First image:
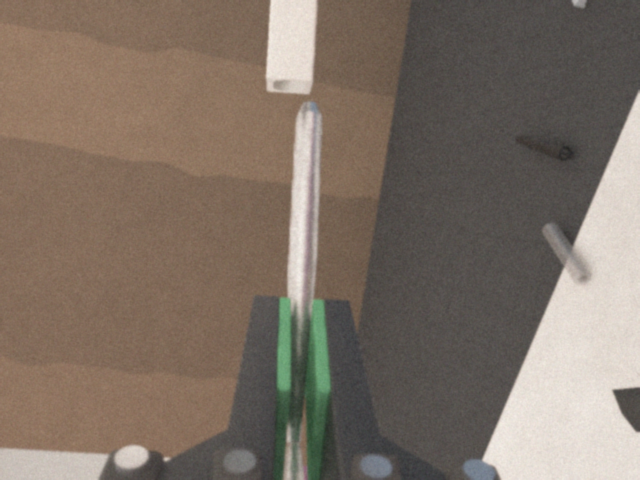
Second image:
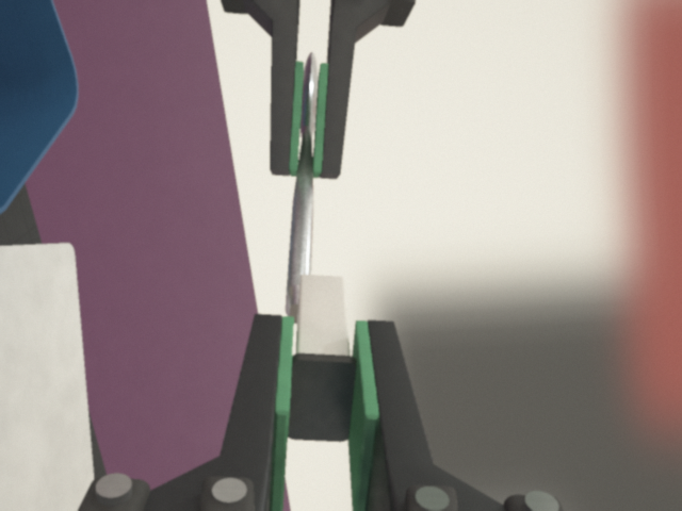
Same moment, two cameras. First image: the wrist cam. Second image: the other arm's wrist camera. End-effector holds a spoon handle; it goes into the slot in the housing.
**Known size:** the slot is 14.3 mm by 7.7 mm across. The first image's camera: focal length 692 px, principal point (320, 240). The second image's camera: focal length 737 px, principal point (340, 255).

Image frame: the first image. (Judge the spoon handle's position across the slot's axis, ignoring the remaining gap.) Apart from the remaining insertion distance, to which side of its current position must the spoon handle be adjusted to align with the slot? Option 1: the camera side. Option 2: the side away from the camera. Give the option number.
1

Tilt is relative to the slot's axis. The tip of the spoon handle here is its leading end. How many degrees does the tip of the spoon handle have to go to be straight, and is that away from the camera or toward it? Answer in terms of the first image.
19.3°, toward the camera

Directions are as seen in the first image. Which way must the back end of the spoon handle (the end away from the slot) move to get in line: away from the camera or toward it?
Away from the camera

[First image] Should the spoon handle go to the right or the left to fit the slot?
It should go to the left.

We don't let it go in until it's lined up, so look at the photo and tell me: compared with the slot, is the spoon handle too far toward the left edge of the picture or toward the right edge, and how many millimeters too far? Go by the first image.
Toward the right edge, 5.2 mm
